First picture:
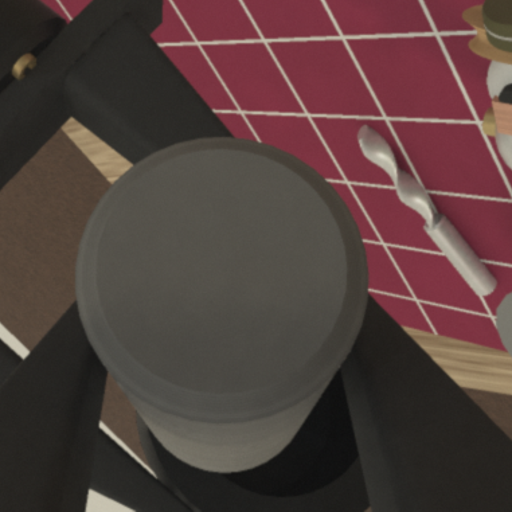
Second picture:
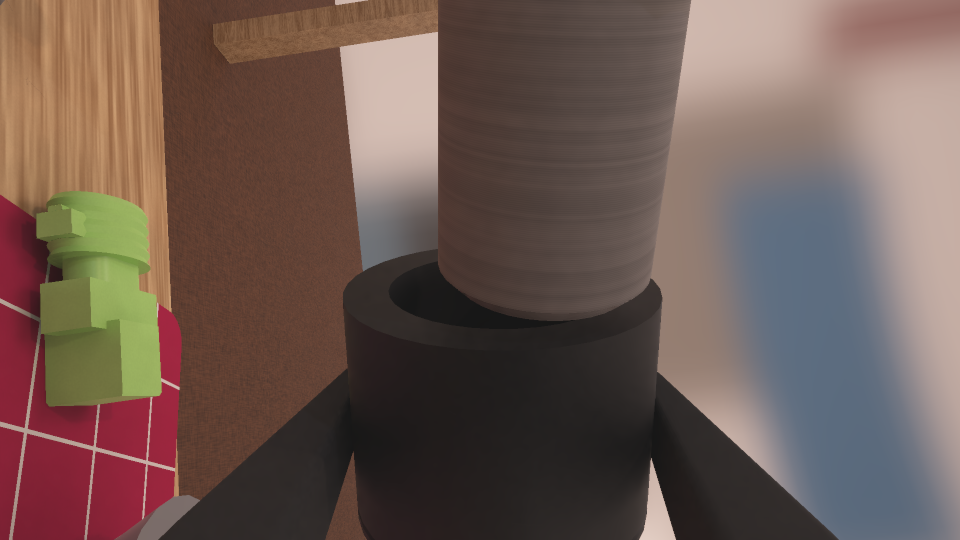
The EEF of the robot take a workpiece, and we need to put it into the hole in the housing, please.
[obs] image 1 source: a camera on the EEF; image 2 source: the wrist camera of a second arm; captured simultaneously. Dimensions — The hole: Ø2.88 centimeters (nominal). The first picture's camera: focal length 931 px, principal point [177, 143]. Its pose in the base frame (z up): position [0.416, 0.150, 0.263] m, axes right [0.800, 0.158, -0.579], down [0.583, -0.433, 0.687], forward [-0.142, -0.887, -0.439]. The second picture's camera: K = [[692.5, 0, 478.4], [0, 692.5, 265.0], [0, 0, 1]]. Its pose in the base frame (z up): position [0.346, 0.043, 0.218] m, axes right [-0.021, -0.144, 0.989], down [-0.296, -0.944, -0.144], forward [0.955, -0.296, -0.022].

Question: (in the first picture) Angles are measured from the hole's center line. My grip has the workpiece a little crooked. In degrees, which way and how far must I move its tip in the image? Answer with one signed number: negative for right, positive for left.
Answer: 7°

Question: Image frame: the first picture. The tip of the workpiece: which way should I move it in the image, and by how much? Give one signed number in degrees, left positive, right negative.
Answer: 7°

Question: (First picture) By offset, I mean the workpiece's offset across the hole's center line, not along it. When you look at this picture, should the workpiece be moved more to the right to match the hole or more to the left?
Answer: right

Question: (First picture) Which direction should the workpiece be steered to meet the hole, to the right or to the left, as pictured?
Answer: It should be steered to the right.

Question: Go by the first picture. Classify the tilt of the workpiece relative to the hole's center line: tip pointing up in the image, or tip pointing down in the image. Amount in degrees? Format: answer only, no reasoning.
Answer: Down, 3 degrees

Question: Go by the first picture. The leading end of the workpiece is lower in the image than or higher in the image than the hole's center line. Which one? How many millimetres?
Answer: Higher, 1.0 mm

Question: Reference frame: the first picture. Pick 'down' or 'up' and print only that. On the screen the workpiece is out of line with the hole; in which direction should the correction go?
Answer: down
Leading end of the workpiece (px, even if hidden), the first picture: [223, 383]
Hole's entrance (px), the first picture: [279, 393]
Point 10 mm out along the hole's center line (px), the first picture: [292, 387]
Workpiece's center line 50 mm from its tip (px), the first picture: [221, 304]
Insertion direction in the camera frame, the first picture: [-0.08, 0.34, 0.94]
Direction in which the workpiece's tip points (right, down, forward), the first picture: [0.05, 0.39, 0.92]
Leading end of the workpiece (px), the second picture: [542, 277]
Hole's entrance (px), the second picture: [501, 286]
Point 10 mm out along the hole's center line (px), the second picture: [501, 210]
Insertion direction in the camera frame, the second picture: [0.01, 0.96, 0.30]
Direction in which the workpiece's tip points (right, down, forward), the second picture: [-0.03, 0.91, 0.42]
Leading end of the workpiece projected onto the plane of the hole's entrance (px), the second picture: [541, 306]
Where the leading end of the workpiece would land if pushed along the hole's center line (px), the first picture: [220, 386]

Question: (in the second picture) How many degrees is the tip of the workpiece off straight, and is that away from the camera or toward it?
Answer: 8°, away from the camera

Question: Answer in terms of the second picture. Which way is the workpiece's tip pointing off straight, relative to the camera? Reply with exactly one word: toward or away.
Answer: away
